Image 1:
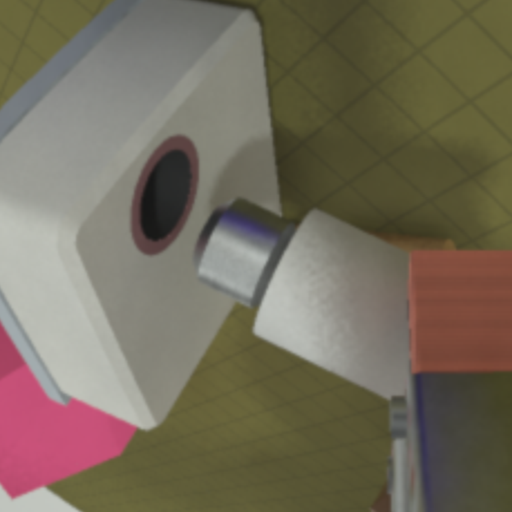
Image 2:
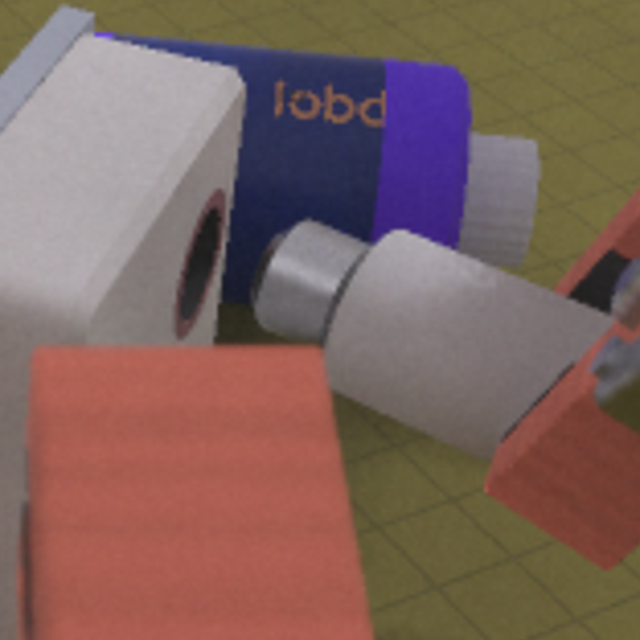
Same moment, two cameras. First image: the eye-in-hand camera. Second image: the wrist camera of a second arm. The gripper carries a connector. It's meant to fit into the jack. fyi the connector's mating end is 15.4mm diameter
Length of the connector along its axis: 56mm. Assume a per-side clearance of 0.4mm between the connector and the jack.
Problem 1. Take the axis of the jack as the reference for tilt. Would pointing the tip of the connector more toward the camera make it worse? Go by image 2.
No

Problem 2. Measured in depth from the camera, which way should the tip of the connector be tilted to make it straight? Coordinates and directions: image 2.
Toward the camera

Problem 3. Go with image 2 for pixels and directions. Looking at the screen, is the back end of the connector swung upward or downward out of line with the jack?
downward

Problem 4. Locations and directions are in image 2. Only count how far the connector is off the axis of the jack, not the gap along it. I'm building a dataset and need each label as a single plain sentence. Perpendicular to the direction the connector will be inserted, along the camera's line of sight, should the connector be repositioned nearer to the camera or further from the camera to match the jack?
It should be repositioned further from the camera.

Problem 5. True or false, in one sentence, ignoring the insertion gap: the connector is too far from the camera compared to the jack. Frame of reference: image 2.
False, it is not too far from the camera.

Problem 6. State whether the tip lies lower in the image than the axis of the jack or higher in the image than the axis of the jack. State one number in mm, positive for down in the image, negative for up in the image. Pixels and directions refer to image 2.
-2
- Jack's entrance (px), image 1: (166, 195)
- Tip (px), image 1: (208, 234)
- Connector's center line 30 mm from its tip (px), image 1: (376, 315)
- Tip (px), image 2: (272, 267)
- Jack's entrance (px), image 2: (200, 264)
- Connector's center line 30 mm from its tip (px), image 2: (482, 360)
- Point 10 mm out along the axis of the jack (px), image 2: (272, 283)
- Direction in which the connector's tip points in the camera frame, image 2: [-0.78, -0.40, 0.48]
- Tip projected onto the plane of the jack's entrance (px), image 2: (199, 248)
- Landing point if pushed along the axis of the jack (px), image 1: (157, 217)

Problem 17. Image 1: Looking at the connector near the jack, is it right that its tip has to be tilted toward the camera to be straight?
No
